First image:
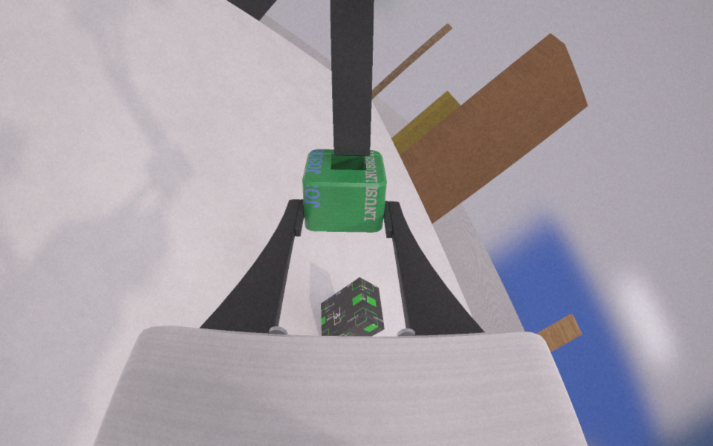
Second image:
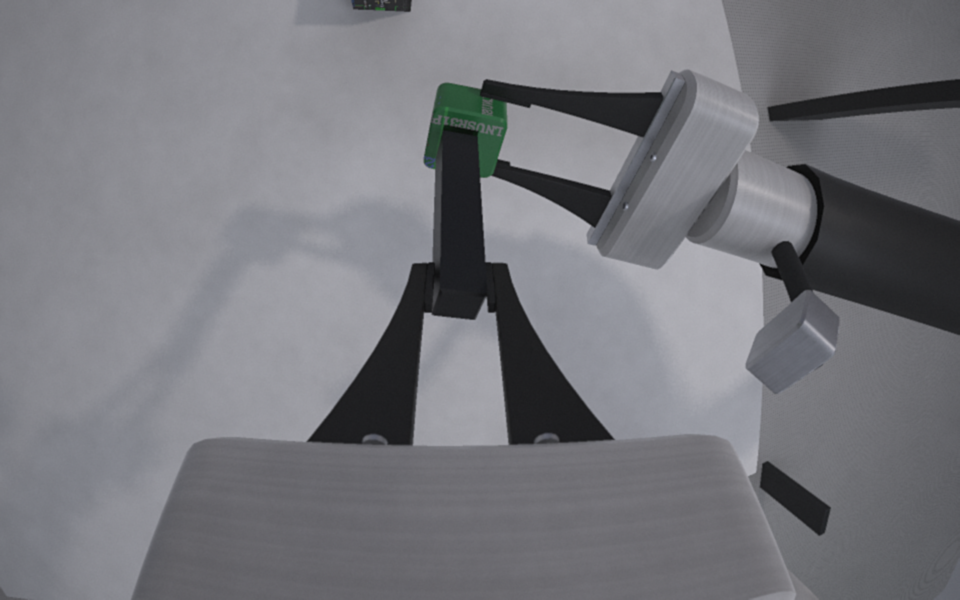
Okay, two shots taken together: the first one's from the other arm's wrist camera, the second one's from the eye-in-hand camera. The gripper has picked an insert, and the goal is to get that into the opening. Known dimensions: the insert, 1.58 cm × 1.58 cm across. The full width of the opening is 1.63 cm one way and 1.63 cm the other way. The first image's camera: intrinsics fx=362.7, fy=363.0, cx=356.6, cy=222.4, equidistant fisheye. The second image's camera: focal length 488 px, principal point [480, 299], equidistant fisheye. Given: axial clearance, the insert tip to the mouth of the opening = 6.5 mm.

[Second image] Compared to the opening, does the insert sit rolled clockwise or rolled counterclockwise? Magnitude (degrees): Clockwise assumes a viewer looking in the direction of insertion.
Clockwise, 2 degrees

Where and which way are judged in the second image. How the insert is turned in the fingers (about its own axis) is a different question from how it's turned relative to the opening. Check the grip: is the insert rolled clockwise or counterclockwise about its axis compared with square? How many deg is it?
Clockwise, 13 degrees

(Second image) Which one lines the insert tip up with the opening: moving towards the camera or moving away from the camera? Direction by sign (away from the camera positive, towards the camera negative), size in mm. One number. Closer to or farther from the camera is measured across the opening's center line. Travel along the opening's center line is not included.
2

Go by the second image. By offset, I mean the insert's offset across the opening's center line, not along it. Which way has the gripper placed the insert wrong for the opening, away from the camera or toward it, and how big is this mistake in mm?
Toward the camera, 2 mm.

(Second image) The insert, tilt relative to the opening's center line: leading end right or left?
Left

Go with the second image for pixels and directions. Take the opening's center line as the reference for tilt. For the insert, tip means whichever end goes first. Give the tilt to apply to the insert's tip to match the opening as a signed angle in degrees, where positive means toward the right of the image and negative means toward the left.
+4°

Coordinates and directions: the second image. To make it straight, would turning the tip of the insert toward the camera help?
No

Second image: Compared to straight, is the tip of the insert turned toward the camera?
Yes
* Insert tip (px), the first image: [352, 148]
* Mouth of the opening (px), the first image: [348, 161]
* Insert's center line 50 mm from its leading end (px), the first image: [352, 39]
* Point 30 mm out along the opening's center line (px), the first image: [350, 99]
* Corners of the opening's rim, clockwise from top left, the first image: [331, 153], [365, 154], [366, 170], [329, 169]
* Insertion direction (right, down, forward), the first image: [-0.04, 0.80, 0.60]
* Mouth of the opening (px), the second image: [458, 141]
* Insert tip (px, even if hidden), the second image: [456, 146]
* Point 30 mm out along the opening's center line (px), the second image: [453, 181]
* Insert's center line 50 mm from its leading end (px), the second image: [457, 225]
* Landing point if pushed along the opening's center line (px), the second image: [457, 138]
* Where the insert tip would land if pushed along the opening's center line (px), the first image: [352, 160]
